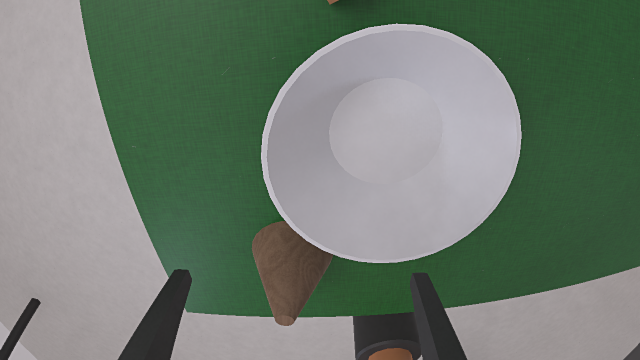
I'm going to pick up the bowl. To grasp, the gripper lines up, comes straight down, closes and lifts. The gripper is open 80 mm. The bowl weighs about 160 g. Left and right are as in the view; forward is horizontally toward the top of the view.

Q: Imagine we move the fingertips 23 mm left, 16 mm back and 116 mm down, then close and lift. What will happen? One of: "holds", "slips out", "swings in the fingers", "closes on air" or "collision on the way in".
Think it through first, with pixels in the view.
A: Open fingertips: (219, 162) and (336, 161)
Their height above the table: 30 mm
Way in: clear.
The fingers overlap it by 20 mm from their tips.
Width at the pads: 20 mm
Once gripped, the pads press on it about 20° from head-on.
Weight: about 160 g
Center of mass: (391, 144), 75 mm horizontally from the middle of where it's gripped
That's more twist than the pads can resist.
Answer: swings in the fingers

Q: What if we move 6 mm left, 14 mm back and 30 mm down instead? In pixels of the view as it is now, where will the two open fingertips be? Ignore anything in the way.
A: (205, 246) and (380, 248)

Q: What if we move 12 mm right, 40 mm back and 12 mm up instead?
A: (235, 357) and (424, 356)

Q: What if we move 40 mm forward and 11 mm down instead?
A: (173, 164) and (424, 162)
